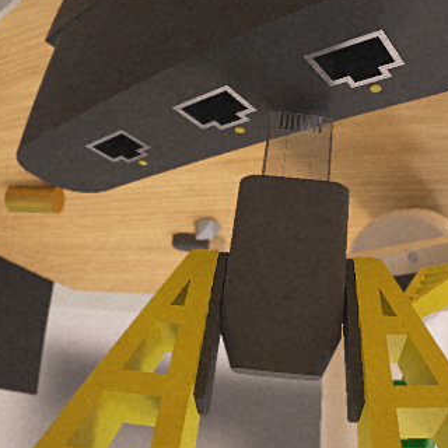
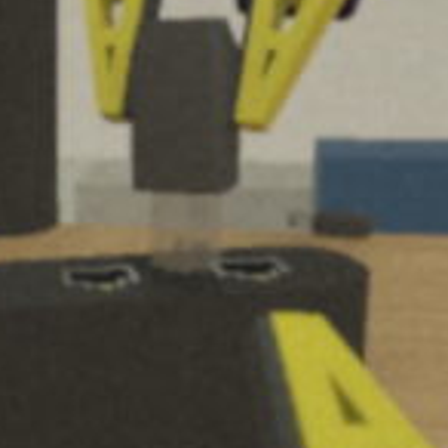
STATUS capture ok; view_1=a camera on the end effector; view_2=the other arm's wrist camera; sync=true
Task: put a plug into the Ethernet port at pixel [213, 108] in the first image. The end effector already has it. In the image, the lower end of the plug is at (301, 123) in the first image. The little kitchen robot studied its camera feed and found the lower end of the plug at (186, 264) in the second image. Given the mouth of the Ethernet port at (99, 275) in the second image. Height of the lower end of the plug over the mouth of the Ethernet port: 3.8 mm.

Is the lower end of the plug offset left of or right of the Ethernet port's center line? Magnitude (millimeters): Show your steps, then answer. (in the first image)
Tip at (301, 123), Ethernet port at (213, 108)
Gap along the axis ≈ 3.8 mm
Pushed straight in, it lands at (302, 106)
Its miss has a component of 87.7 px right
Scale that way ≈ 5.14 px/mm
Offset = 87.7 / 5.14 = 17.1 mm
Answer: right, 17.1 mm

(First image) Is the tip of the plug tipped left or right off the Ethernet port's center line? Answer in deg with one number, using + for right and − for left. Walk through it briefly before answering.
Tip at (301, 123)
30 mm back along its center line: (285, 276)
If it were straight, that would be at (291, 278)
The difference has a component of 6.2 px left
At about 6.11 px/mm, that's 6.2 / 6.11 = 1.0 mm
Its tail end leans asin(1.0 / 30) = 2° that way, so its tip points right
Answer: +2

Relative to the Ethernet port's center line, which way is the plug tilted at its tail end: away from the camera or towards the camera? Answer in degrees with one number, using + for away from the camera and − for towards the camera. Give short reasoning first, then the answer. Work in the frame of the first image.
If it were straight, the plug would be seen about 57° from end-on
It's seen about 55° from end-on
Its tail end leans 57 - 55 = 2° towards the camera, so its tip points away from the camera
Answer: -2

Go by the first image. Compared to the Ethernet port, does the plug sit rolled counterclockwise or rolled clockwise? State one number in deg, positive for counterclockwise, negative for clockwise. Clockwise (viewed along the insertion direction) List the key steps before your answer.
Across its tip, its midline runs from (270, 120) to (331, 126)
Matched to the Ethernet port, that would run from (275, 130) to (328, 115)
So it's rolled about 34° clockwise
Answer: -34

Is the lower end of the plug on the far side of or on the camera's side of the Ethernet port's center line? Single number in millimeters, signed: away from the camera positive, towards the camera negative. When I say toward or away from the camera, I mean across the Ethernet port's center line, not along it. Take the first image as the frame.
-4.0

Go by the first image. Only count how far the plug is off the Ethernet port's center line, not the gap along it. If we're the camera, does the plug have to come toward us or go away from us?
away from us

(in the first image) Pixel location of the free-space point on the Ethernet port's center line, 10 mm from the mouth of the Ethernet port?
(206, 152)

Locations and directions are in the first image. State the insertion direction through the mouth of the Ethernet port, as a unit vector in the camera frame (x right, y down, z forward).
[0.06, -0.92, 0.39]

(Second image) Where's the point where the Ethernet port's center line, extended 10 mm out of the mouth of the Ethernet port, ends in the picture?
(99, 227)

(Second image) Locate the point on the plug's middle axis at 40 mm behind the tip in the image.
(184, 52)

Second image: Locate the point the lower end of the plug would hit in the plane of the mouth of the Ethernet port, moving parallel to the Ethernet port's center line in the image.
(186, 283)
